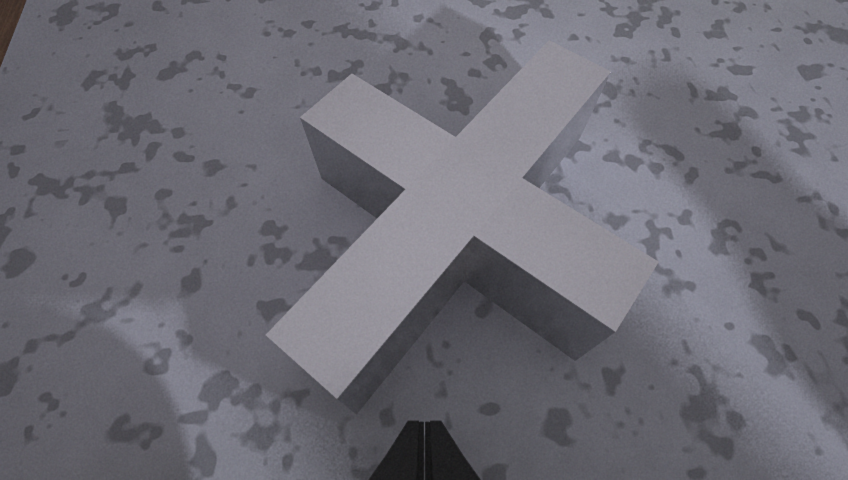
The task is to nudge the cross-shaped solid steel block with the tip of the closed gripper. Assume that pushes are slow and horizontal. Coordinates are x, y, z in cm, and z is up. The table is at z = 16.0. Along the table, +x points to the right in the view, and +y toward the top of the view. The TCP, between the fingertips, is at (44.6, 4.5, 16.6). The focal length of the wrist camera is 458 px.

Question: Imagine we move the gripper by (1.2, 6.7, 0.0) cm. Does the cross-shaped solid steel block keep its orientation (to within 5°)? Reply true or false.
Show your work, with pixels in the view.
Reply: The push goes from (424, 442) to (461, 220).
In the view, it goes mostly up.
The center of mass is at (460, 212). Projected to the push's height, it's at (458, 228).
The push's line passes through the center of mass.
Pushing up, through the center of mass, slides it with almost no turn.
Answer: true
